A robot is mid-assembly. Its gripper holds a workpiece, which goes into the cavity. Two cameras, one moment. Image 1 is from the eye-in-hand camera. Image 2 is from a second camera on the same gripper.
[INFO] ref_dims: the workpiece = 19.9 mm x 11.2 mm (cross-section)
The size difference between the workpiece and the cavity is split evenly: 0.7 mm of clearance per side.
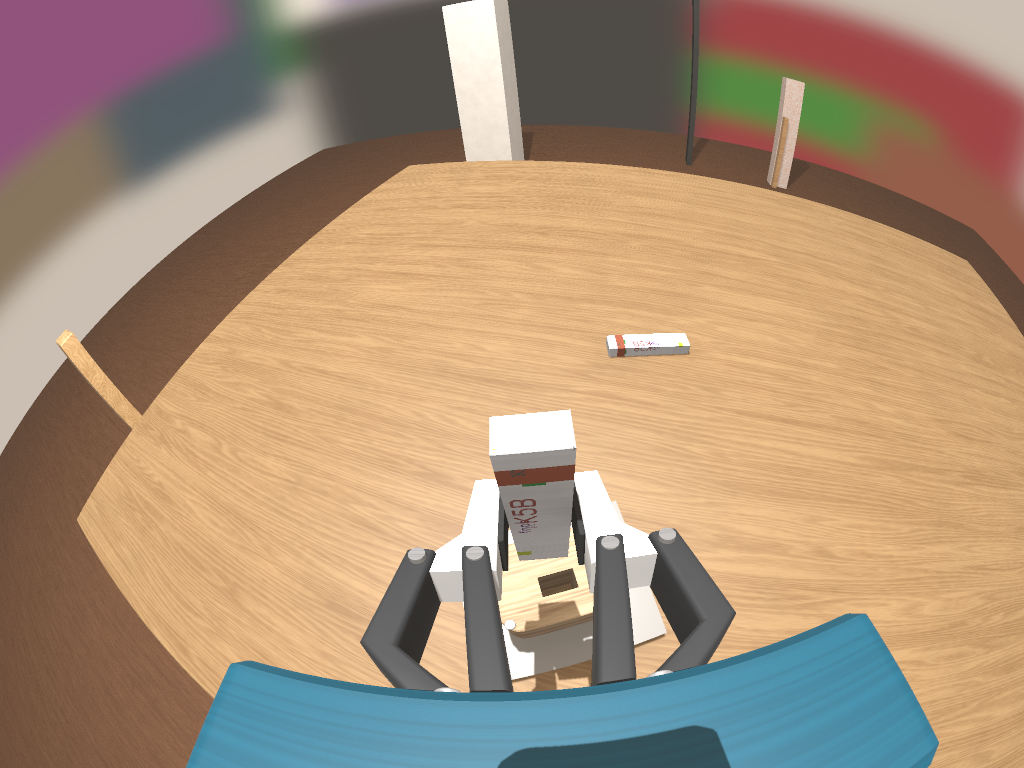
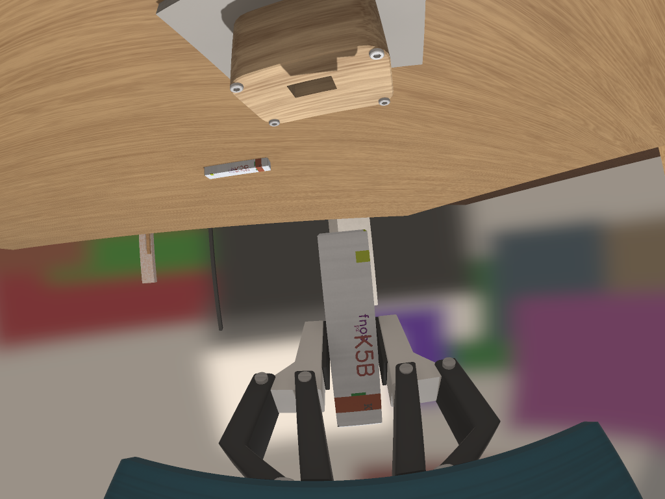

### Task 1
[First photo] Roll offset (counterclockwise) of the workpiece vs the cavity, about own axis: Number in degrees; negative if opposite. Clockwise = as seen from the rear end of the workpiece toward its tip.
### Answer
-11
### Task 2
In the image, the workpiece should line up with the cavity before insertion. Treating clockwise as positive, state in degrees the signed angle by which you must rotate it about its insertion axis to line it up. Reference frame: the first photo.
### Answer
-11°
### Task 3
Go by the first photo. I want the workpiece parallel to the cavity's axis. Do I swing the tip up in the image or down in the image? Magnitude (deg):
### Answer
0 deg
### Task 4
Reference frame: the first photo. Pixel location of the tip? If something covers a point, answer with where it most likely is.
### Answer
[542, 547]
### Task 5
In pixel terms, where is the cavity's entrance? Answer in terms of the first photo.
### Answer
[557, 582]
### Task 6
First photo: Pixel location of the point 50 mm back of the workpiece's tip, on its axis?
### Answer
[537, 496]
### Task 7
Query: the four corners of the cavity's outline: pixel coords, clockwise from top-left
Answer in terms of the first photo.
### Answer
[537, 577], [572, 567], [578, 587], [542, 597]
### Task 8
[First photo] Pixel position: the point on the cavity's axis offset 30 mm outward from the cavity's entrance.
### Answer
[558, 569]
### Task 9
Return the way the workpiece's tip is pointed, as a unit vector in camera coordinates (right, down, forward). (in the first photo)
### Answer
[0.10, 0.66, 0.74]
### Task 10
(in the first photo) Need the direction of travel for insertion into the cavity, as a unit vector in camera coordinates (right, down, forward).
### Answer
[0.10, 0.66, 0.74]
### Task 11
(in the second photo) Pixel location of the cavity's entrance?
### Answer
[312, 87]
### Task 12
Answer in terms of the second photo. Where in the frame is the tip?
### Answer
[342, 232]
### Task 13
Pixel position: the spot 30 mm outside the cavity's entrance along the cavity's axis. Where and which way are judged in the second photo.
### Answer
[317, 143]
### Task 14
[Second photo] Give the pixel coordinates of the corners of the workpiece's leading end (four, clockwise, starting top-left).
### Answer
[319, 233], [364, 229], [363, 231], [321, 235]
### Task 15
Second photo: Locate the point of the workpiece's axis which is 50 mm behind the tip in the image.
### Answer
[353, 349]
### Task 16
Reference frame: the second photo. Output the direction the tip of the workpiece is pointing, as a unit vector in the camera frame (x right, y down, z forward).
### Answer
[-0.10, -0.99, 0.02]
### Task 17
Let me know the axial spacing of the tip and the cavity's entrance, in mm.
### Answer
70 mm
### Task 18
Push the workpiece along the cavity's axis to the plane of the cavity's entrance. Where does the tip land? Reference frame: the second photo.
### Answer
[326, 85]
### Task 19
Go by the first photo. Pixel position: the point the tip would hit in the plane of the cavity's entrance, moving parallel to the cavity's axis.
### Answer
[546, 584]
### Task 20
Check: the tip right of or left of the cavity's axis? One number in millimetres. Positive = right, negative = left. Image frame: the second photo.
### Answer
7
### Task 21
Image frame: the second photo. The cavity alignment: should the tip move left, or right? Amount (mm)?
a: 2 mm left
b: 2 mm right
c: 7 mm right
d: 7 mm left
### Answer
d
